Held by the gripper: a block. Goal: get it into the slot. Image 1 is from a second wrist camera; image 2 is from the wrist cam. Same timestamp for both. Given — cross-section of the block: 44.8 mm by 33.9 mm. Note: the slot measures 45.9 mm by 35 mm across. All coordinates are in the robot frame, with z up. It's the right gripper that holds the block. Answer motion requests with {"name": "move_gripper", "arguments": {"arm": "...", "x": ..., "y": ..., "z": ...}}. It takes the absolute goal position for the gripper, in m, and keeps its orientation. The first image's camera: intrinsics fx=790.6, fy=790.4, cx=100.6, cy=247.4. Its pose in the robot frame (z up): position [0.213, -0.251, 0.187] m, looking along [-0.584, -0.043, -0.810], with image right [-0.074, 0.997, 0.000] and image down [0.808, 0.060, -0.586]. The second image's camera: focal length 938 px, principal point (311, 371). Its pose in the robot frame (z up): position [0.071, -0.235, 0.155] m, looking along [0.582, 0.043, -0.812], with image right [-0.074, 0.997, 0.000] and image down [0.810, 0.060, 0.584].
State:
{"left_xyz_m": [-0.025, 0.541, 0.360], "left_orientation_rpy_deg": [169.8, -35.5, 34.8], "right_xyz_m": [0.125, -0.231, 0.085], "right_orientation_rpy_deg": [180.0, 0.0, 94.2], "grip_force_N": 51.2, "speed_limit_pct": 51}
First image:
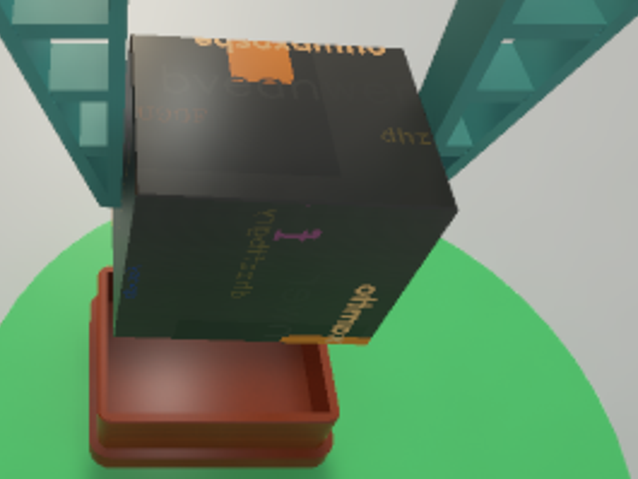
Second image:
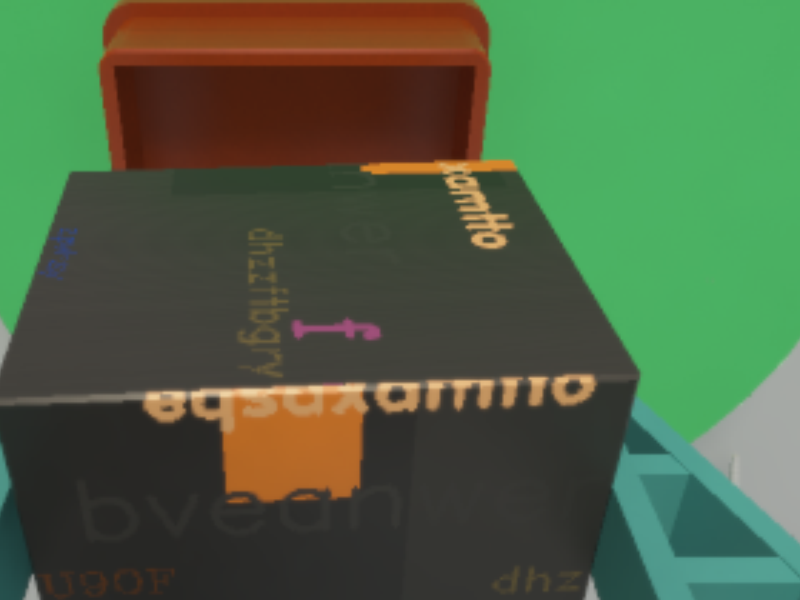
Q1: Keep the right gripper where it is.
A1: {"name": "move_gripper", "arguments": {"arm": "right", "x": 0.125, "y": -0.231, "z": 0.085}}
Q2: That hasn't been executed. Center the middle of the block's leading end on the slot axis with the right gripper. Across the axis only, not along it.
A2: {"name": "move_gripper", "arguments": {"arm": "right", "x": 0.125, "y": -0.231, "z": 0.085}}
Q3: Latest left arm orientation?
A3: [169.8, -35.5, 34.8]
